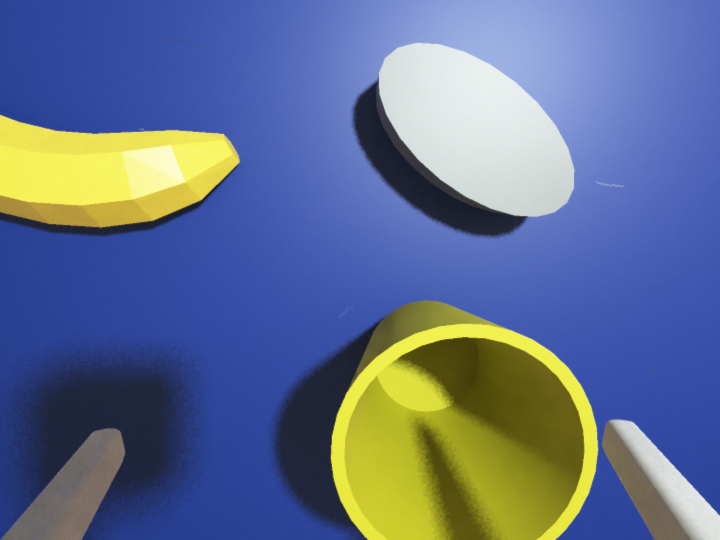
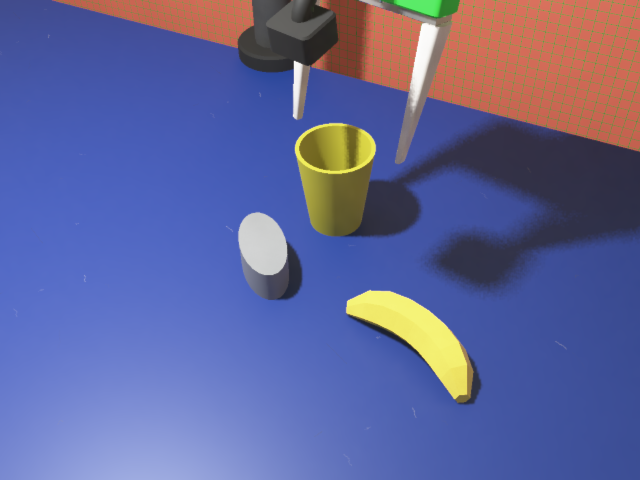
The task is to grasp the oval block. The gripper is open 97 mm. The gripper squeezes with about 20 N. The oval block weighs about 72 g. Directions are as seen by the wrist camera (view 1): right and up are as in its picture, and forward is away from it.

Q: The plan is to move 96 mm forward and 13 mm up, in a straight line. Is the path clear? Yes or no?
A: No

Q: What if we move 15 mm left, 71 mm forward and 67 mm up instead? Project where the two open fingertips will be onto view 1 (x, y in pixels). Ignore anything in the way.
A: (169, 172) and (464, 167)

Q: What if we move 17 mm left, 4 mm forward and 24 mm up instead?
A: (49, 320) and (514, 312)

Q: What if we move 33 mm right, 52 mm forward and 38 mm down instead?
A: (309, 516) and (639, 510)

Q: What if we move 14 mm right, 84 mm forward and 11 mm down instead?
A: (264, 400) and (540, 395)

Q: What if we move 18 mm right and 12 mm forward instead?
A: (224, 426) and (659, 418)

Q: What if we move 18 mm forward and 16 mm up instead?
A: (155, 351) and (570, 343)

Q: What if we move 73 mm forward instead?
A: (215, 375) and (508, 369)
